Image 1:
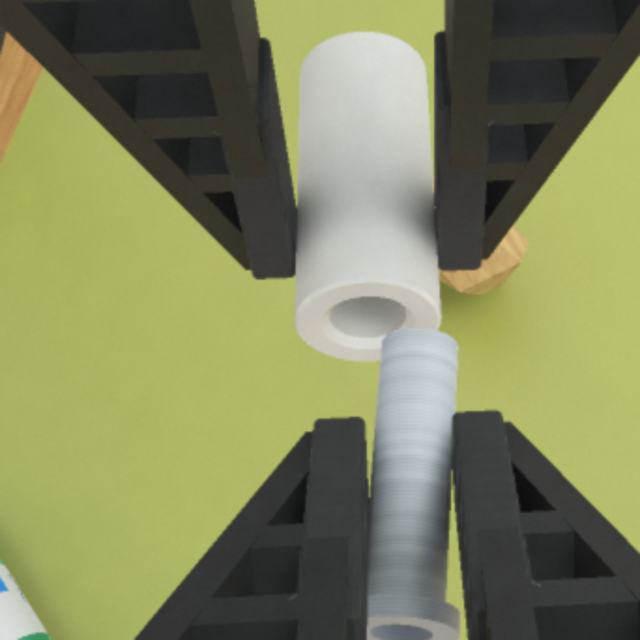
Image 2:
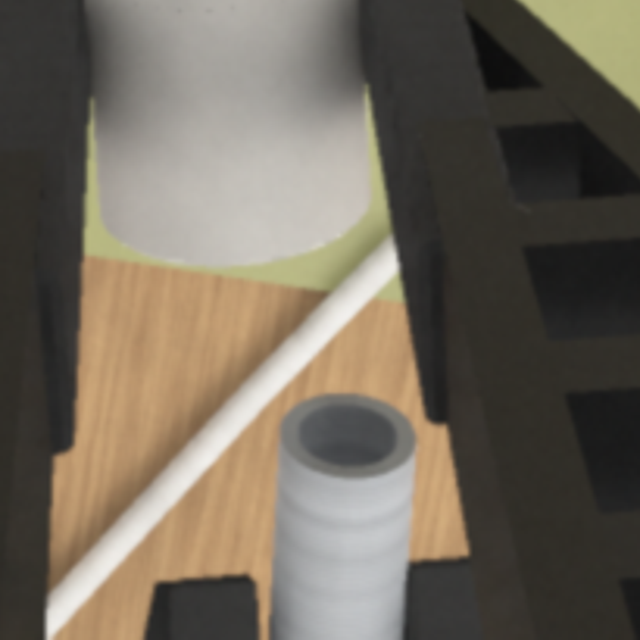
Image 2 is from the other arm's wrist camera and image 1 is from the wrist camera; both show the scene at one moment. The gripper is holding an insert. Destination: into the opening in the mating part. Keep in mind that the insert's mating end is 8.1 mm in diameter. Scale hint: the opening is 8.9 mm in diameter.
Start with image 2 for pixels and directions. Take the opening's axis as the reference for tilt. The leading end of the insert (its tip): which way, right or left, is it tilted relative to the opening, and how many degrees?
Right, 6°
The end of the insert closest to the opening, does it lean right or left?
It leans right.
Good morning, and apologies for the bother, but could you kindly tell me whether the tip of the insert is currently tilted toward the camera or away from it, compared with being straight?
Toward
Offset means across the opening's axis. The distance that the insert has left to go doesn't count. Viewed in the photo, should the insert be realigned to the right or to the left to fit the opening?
Left
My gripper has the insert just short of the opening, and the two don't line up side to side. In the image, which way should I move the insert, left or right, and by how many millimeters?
Left, 5.9 mm
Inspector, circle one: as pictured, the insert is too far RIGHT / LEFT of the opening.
Right
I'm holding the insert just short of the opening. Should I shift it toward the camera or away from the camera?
I should shift it away from the camera.
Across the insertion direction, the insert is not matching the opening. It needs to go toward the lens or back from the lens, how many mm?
Back from the lens, 10.0 mm.
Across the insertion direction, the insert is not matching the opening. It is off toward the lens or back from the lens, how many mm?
Toward the lens, 10.0 mm.
